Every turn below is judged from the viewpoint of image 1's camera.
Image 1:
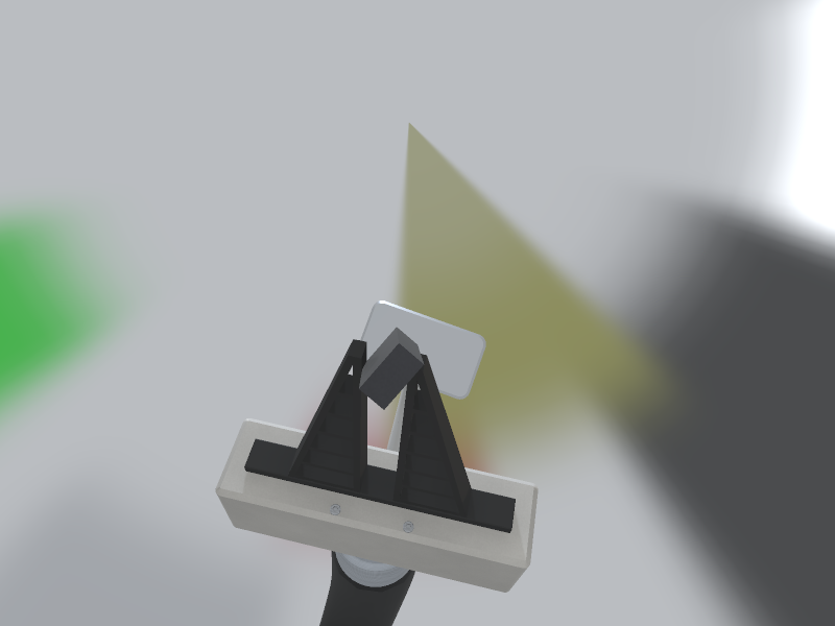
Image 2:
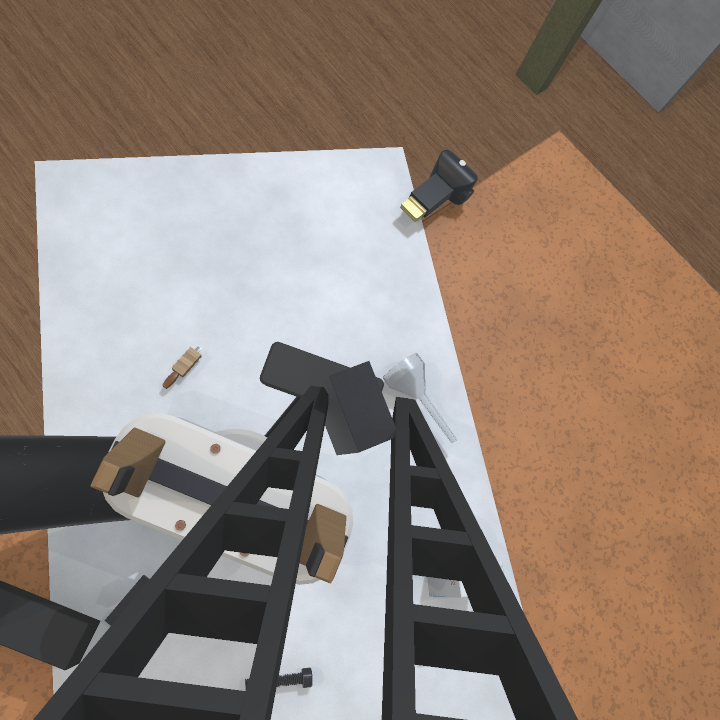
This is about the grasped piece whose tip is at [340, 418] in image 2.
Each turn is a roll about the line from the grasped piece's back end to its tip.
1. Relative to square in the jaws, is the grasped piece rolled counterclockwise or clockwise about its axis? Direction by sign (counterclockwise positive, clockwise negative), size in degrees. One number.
-29
